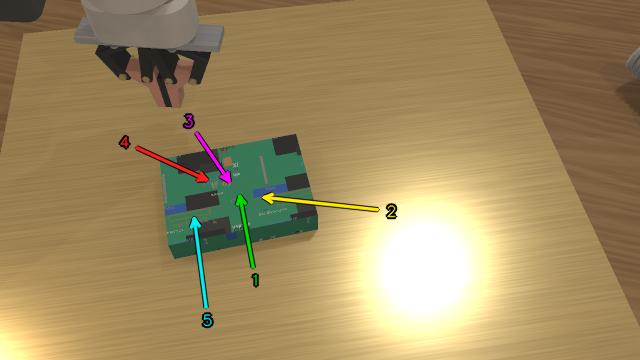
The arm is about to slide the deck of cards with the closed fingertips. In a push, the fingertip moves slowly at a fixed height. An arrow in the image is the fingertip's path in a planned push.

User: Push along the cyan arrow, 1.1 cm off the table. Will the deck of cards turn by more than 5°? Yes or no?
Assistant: Yes
